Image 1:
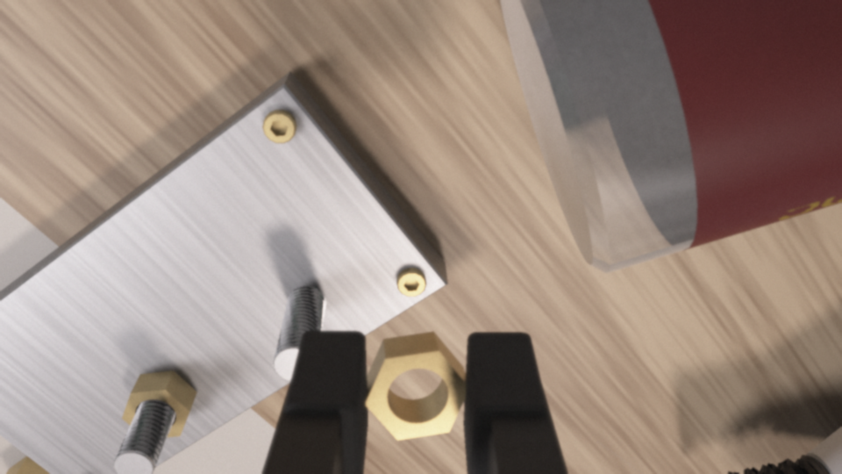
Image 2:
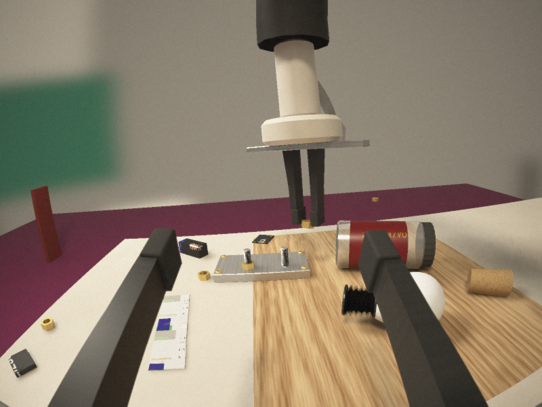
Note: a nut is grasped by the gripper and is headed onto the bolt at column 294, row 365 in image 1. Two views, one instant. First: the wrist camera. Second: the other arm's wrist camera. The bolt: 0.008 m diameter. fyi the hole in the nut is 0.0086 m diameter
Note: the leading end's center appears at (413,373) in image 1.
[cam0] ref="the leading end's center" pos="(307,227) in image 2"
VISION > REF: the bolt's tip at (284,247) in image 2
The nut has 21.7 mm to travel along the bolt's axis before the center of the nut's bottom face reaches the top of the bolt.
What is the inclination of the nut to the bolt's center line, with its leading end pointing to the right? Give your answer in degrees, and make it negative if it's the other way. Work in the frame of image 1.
-2
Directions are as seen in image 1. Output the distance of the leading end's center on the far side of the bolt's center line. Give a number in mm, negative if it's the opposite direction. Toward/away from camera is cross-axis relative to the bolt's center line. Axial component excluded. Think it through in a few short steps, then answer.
Image 1: leading end at (413,373), bolt at (294,365)
Image 2: leading end at (307,227), bolt at (284,247)
Let g be the gap along the axis, d the offset away from image 1's camera, and s the offset to the right in image 1
s ≈ 19.5 mm
In image 1 it looks -1.7 mm out along the axis: 0.61 g + 0.79 d - 0.09 s = -1.7
In image 2 it looks 20.0 mm out along the axis: 0.92 g - 0.29 d - 0.25 s = 20.0
Solving: g = 21.8 mm, d = -16.7 mm
So: -16.7
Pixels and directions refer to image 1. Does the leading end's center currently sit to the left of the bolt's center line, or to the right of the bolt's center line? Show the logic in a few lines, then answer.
Leading end at (413,373), bolt at (294,365)
Gap along the axis ≈ 21.7 mm
Pushed straight on, it lands at (410,296)
Its miss has a component of 109.6 px to the right
Scale that way ≈ 5.63 px/mm
Offset = 109.6 / 5.63 = 19.5 mm
So: right
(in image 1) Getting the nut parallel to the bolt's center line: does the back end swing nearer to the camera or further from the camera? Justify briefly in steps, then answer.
Leading end at (413,373)
10 mm back along its center line: (420,408)
If it were straight, that would be at (415,419)
The difference has a component of 10.2 px nearer to the camera
At about 5.82 px/mm, that's 10.2 / 5.82 = 1.8 mm
Its back end leans asin(1.8 / 10) = 10° that way, so its leading end points further from the camera
So: further
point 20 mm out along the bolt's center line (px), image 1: (279,442)
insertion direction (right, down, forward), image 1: [-0.03, -0.45, 0.89]
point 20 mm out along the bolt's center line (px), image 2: (283,230)
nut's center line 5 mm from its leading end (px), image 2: (308,222)
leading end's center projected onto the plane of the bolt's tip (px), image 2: (307,246)
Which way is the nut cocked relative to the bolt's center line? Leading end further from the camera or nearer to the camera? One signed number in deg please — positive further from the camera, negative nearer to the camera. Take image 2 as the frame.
-7
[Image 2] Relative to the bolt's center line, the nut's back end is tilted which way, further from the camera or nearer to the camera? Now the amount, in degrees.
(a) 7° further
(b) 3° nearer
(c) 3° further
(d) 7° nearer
a
